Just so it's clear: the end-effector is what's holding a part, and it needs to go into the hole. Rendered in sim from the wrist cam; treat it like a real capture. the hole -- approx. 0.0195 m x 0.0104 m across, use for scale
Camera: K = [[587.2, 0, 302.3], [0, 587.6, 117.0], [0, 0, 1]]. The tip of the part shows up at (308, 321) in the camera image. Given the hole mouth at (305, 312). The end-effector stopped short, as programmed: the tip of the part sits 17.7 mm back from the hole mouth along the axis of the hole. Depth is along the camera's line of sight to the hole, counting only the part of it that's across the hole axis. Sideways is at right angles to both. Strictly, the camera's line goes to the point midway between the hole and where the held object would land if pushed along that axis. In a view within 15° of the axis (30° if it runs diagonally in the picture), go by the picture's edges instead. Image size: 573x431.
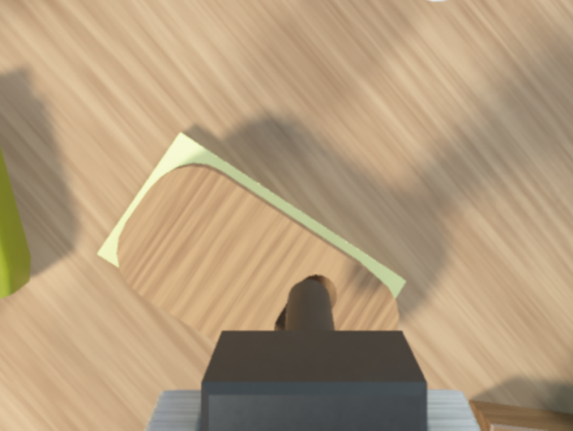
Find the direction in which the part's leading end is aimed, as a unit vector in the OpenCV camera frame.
[0.00, 0.01, 1.00]
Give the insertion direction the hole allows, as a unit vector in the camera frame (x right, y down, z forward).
[-0.14, 0.03, 0.99]
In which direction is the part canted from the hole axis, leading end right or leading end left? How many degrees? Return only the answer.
right, 8°
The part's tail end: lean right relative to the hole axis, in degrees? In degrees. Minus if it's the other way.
-8
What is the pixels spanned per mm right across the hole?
4.2
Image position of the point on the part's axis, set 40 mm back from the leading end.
(311, 412)
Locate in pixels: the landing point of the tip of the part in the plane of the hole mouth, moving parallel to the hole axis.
(297, 298)
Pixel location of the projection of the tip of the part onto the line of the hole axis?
(317, 336)
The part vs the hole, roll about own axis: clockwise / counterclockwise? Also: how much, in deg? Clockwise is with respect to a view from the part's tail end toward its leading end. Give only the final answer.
counterclockwise, 34°
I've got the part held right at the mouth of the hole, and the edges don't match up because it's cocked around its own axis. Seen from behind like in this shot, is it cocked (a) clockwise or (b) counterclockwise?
b
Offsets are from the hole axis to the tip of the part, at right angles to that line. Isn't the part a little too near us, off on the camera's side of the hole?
Yes
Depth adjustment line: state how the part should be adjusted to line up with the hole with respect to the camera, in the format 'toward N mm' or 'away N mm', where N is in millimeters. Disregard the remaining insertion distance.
away 3.9 mm
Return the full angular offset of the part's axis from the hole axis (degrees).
8°
